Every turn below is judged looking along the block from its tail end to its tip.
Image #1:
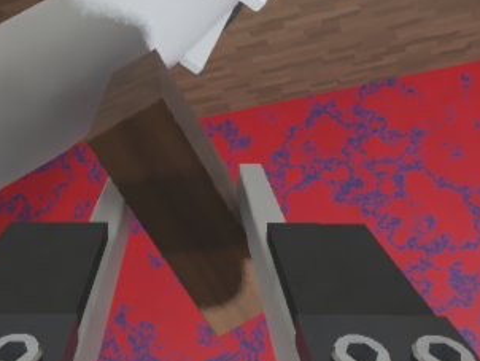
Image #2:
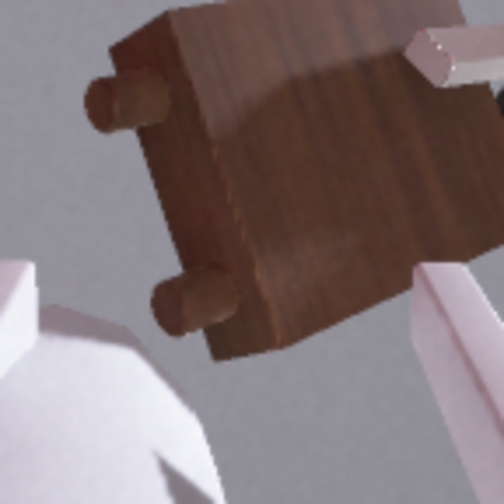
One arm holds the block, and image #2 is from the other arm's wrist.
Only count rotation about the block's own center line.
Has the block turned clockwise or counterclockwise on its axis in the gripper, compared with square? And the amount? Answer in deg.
Counterclockwise, 30 deg
